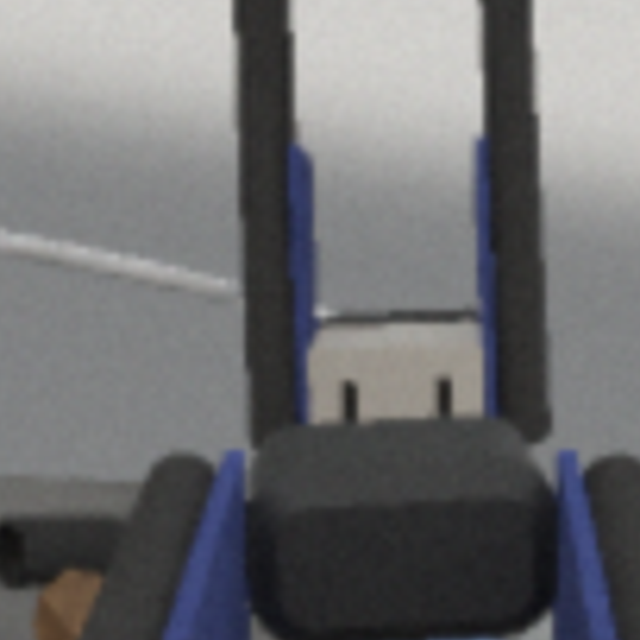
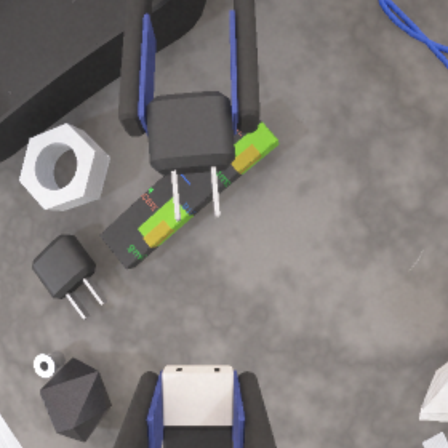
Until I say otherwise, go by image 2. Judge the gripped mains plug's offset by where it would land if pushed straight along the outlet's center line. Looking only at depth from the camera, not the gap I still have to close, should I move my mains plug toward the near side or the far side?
Toward the far side.
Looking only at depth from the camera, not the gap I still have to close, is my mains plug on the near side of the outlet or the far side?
It's on the near side.
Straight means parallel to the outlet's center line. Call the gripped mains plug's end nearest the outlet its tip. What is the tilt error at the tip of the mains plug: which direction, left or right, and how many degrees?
Right, 5°
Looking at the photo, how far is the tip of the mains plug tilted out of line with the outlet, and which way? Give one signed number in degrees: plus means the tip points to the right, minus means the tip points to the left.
5°
